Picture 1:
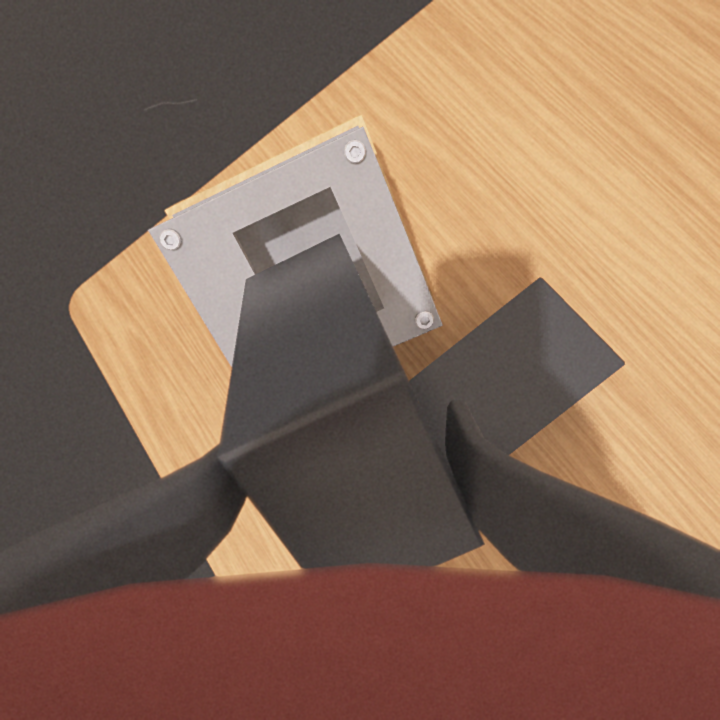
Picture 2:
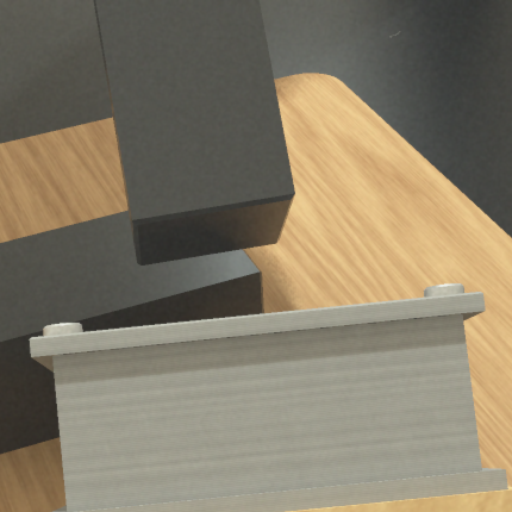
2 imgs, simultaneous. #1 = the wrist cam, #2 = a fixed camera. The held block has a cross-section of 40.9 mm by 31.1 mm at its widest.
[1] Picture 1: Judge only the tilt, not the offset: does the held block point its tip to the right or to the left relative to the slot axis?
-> left
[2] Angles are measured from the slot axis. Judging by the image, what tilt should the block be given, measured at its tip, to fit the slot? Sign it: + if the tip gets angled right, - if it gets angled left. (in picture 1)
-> 5°
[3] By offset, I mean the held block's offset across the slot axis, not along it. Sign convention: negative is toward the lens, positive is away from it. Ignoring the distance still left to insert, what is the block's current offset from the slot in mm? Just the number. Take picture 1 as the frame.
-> 7.2
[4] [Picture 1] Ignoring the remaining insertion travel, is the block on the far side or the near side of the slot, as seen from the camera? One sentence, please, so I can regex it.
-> It is on the far side.
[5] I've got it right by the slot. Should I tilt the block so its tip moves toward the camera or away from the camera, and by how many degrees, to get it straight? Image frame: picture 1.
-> Tip away from the camera, 2°
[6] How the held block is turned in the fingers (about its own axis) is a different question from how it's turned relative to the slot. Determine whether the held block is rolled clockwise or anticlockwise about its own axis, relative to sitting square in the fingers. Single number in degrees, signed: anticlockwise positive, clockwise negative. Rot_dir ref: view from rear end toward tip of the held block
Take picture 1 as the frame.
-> 24
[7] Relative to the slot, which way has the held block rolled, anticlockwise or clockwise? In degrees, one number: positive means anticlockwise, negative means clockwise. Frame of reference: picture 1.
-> 1
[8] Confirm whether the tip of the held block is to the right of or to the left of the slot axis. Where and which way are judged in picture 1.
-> right
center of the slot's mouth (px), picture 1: [311, 272]
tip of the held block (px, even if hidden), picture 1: [322, 312]
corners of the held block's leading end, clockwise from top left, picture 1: [249, 279], [337, 236], [387, 342], [308, 379]
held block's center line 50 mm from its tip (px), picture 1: [339, 390]
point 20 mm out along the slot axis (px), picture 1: [309, 289]
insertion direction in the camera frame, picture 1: [-0.06, -0.41, 0.91]
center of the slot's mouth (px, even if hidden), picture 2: [225, 333]
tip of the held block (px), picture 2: [211, 234]
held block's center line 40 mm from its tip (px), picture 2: [178, 48]
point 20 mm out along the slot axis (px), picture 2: [215, 232]
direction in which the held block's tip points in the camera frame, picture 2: [0.16, 0.97, -0.18]
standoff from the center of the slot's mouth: 20.8 mm
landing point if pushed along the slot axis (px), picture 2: [222, 337]
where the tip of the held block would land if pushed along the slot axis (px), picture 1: [322, 292]
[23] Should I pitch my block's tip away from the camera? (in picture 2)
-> Yes.
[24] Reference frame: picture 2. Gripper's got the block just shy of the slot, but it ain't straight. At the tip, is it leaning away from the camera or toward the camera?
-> Toward
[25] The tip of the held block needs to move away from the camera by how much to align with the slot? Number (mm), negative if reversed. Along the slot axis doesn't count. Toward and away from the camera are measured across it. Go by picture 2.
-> -8.4
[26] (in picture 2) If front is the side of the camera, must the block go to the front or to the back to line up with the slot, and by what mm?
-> To the front, 8.4 mm.
